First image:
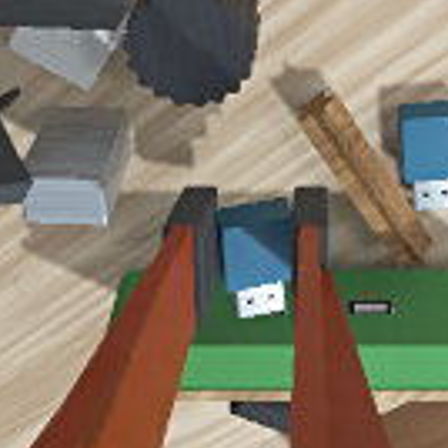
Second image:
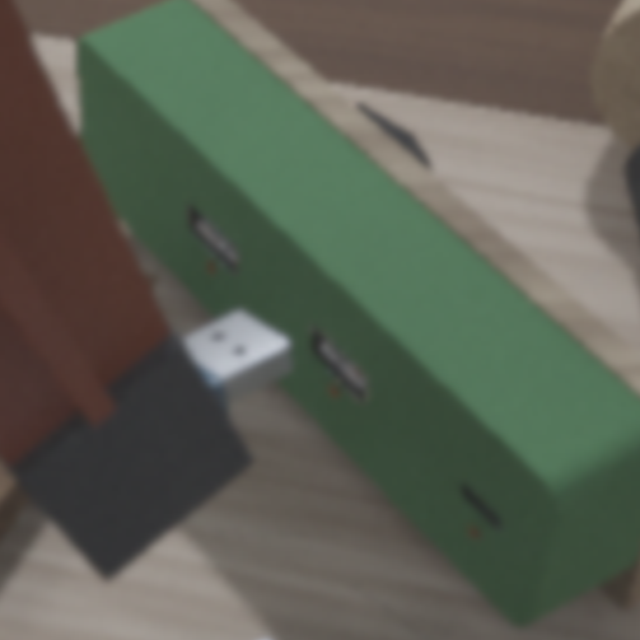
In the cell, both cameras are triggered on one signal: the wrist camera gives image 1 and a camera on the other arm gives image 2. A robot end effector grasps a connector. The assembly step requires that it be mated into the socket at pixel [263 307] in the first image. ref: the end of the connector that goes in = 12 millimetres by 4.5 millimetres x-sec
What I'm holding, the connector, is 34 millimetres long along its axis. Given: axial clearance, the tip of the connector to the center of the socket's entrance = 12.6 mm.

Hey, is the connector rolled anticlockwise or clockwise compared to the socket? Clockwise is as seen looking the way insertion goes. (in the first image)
anticlockwise

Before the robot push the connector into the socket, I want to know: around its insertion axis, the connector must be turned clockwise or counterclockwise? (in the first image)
Clockwise

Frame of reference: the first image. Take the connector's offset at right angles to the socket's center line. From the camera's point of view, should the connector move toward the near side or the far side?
Toward the far side.

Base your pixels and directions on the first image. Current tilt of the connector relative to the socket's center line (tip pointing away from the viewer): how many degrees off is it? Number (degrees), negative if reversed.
-0.6

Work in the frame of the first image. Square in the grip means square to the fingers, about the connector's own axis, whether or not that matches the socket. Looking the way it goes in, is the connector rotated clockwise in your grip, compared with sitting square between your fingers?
No

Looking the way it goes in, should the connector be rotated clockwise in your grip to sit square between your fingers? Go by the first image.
Yes
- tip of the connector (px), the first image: (259, 307)
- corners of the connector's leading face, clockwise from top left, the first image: (236, 306), (279, 297), (283, 309), (239, 318)
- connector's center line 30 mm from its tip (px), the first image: (255, 224)
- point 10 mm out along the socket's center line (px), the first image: (262, 283)
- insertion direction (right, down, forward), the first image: [0.00, 0.82, 0.57]
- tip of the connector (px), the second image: (266, 340)
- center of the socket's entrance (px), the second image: (338, 364)
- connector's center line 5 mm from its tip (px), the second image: (236, 355)
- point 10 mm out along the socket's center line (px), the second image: (280, 393)
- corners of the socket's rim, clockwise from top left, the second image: (312, 324), (366, 378), (363, 403), (310, 350)
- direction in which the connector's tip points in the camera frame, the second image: [0.84, -0.47, 0.27]
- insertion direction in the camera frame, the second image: [0.84, -0.46, 0.28]
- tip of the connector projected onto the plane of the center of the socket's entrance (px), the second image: (342, 302)
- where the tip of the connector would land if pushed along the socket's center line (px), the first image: (261, 338)

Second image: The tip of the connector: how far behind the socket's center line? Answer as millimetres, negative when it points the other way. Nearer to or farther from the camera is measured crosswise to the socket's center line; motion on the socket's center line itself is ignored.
-9.3

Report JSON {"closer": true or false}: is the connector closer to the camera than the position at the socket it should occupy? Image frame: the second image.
{"closer": true}
